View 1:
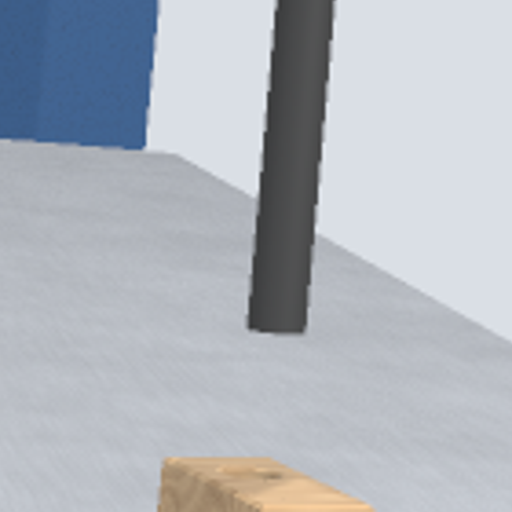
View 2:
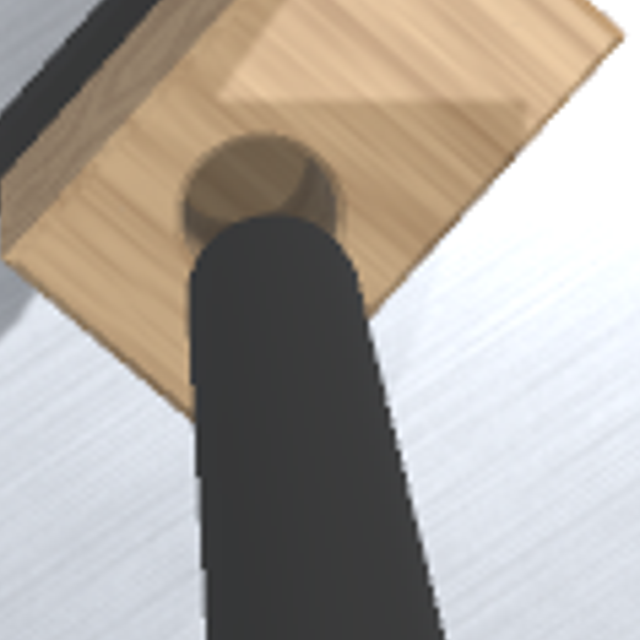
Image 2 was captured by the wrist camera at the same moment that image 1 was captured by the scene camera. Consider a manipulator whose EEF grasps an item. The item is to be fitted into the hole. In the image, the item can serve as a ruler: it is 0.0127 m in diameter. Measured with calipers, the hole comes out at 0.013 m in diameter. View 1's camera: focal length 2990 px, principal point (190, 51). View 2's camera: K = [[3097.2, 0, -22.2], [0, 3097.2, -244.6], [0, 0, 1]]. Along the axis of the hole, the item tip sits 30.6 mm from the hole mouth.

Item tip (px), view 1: (276, 331)
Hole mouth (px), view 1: (249, 472)
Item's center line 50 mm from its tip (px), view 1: (296, 98)
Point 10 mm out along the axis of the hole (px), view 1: (254, 426)
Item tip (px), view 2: (273, 298)
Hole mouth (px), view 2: (260, 219)
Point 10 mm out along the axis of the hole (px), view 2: (271, 250)
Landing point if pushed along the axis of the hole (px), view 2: (238, 195)
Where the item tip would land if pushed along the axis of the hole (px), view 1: (261, 473)
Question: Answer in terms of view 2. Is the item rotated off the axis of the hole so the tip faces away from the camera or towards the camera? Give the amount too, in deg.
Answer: Towards, 0.8°
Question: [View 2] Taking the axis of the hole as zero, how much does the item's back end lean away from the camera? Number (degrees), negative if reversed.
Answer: 0.8
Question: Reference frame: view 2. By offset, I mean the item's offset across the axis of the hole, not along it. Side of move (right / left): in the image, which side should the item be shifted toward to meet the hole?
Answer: Right
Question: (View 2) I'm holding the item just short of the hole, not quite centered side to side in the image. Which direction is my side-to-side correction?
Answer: Rightward.
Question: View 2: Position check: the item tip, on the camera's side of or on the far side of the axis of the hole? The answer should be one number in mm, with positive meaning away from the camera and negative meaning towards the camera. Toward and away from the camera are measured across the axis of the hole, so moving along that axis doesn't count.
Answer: -2.5
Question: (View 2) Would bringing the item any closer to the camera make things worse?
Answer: Yes
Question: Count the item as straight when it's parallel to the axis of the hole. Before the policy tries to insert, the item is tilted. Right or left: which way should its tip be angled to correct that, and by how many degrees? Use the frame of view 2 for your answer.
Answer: Left, 3.2 degrees
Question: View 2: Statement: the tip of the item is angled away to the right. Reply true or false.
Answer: true
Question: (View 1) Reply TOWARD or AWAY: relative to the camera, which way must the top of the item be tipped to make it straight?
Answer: TOWARD
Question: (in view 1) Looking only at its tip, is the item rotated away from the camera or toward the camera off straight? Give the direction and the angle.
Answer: Toward the camera, 3.2°
